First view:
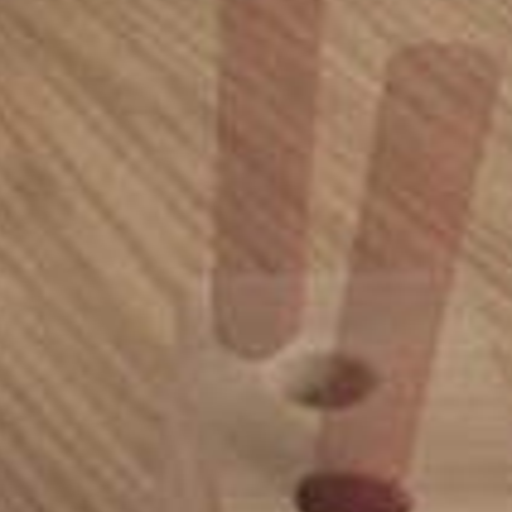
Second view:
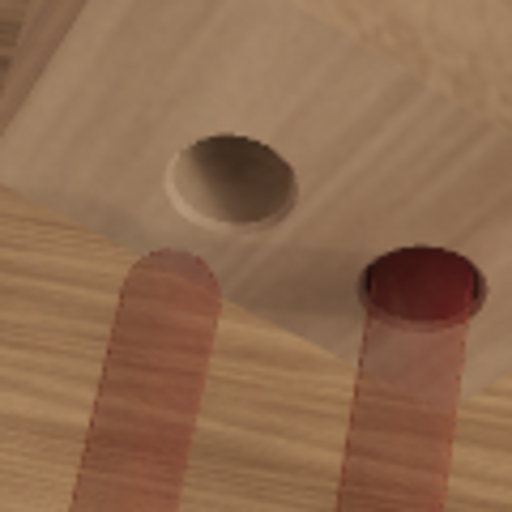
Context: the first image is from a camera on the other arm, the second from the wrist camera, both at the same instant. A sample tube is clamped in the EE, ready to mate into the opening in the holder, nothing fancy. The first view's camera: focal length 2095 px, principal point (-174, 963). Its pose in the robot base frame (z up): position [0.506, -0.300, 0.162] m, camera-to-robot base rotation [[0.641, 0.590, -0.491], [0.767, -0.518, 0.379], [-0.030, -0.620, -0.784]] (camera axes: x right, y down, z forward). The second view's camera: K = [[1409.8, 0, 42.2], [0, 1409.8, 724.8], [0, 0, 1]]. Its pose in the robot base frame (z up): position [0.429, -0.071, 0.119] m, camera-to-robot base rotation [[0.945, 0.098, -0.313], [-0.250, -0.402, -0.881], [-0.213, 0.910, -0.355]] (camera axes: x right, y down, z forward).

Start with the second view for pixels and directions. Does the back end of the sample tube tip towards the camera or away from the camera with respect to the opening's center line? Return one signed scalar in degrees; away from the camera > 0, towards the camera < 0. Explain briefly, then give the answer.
Leading end at (179, 259)
20 mm back along its center line: (131, 474)
If it were straight, that would be at (134, 462)
The difference has a component of 14.4 px away from the camera
At about 6.78 px/mm, that's 14.4 / 6.78 = 2.1 mm
Its back end leans asin(2.1 / 20) = 6° that way, so its leading end points towards the camera
=> 6
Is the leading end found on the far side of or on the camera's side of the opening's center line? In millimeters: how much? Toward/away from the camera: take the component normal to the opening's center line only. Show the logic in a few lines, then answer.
The second view: leading end at (179, 259), opening at (230, 186)
The first view: leading end at (256, 350), opening at (321, 375)
Let g be the gap along the axis, d the offset away from the second view's camera, and s the offset to the right in the second view
s ≈ -2.8 mm
In the second view it looks 6.2 mm out along the axis: 0.74 g + 0.68 d + 0.01 s = 6.2
In the first view it looks 1.5 mm out along the axis: 0.82 g - 0.35 d - 0.46 s = 1.5
Solving: g = 2.8 mm, d = 6.1 mm
=> 6.1 mm to the far side
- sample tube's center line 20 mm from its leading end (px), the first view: (263, 165)
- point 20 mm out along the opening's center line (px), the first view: (356, 188)
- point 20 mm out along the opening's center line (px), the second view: (186, 394)
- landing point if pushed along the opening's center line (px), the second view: (185, 231)
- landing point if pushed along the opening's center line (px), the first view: (252, 375)
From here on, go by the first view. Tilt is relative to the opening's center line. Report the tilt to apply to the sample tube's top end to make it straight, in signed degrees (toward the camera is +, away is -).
-4°
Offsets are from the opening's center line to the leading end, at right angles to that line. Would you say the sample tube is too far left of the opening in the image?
Yes
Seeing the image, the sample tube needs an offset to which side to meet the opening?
The right
